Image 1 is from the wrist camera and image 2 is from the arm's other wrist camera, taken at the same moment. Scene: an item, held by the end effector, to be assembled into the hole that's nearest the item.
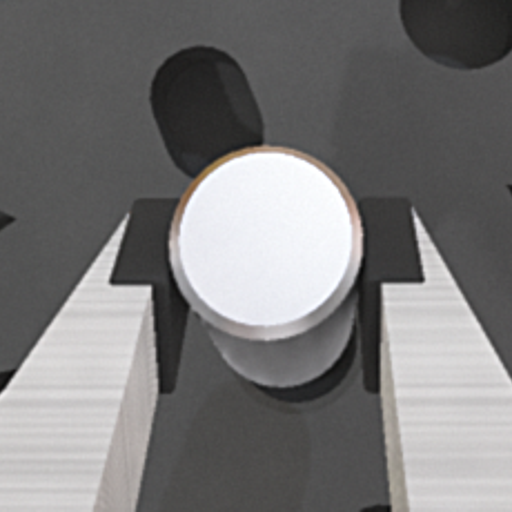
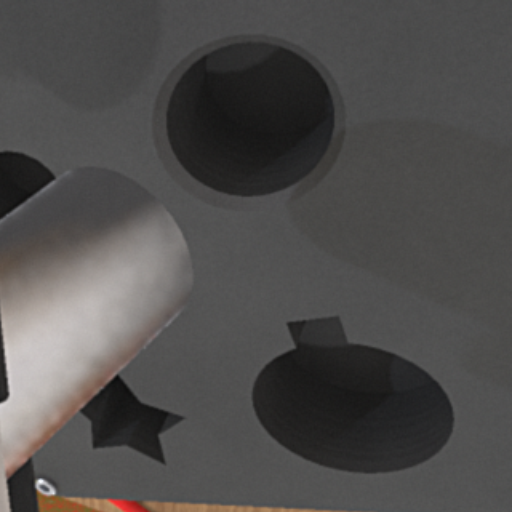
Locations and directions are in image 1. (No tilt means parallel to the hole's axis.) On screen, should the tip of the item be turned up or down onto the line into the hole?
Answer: up
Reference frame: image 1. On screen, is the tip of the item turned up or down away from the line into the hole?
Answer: down
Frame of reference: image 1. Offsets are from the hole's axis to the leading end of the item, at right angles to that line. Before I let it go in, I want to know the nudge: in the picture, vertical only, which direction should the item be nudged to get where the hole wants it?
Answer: Down
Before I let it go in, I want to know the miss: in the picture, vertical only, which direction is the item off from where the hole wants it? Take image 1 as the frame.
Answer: Up
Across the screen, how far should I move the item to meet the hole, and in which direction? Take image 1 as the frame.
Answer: 1.8 mm to the right
